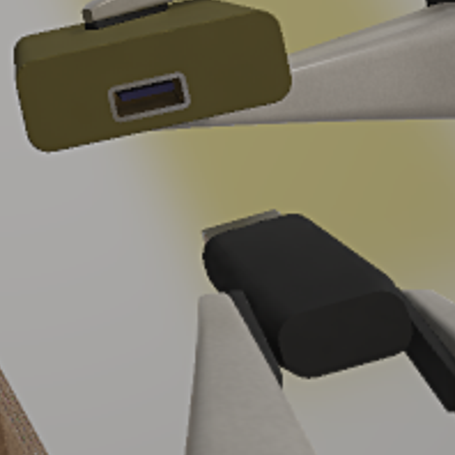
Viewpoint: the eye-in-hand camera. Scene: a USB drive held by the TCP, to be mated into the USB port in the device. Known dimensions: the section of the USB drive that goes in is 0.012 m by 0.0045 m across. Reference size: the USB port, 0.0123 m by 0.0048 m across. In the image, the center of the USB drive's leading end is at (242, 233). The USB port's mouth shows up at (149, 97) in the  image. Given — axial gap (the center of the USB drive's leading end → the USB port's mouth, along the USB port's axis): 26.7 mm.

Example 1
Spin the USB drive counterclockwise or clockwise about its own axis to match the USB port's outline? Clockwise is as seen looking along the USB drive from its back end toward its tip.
clockwise

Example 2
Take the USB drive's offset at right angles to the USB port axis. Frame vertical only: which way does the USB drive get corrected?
Toward the top

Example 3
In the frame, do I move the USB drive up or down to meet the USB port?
up

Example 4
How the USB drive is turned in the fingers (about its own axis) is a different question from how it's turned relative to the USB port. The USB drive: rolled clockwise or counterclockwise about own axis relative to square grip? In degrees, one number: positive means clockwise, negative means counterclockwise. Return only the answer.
-15

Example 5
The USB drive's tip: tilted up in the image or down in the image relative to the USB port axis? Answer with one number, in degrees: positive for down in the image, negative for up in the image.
3

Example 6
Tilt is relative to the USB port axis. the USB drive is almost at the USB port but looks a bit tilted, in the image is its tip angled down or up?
its tip is angled down.
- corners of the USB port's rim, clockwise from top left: (112, 91), (179, 76), (185, 102), (118, 117)
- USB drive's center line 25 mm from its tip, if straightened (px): (283, 283)
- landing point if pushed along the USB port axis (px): (209, 193)
